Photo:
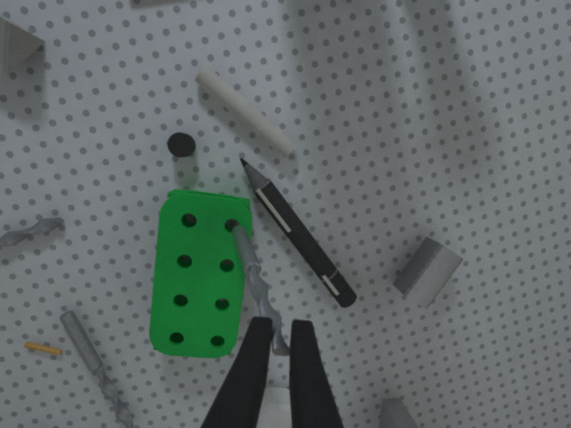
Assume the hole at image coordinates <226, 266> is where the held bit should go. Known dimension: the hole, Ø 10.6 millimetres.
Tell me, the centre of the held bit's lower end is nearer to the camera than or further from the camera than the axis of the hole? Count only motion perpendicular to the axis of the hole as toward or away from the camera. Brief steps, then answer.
Leading end at (238, 231), hole at (226, 266)
Gap along the axis ≈ 2.5 mm
Pushed straight in, it lands at (238, 230)
Its miss has a component of 37.0 px nearer to the camera
Scale that way ≈ 1.35 px/mm
Offset = 37.0 / 1.35 = 27.4 mm
Answer: Nearer

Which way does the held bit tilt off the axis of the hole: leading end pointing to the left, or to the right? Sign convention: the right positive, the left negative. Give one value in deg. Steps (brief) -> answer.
Leading end at (238, 231)
50 mm back along its center line: (252, 270)
If it were straight, that would be at (236, 252)
The difference has a component of 18.8 px to the right
At about 1.76 px/mm, that's 18.8 / 1.76 = 10.7 mm
Its tail end leans asin(10.7 / 50) = 12° that way, so its leading end points to the left
Answer: -12

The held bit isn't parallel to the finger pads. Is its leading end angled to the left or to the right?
Left

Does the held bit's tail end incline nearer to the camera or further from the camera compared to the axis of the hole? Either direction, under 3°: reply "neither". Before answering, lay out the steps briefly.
Leading end at (238, 231)
50 mm back along its center line: (252, 270)
If it were straight, that would be at (236, 252)
The difference has a component of 17.5 px further from the camera
At about 1.68 px/mm, that's 17.5 / 1.68 = 10.4 mm
Its tail end leans asin(10.4 / 50) = 12° that way, so its leading end points nearer to the camera
Answer: Further
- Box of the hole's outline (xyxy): [219, 259, 234, 273]
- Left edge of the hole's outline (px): (219, 265)
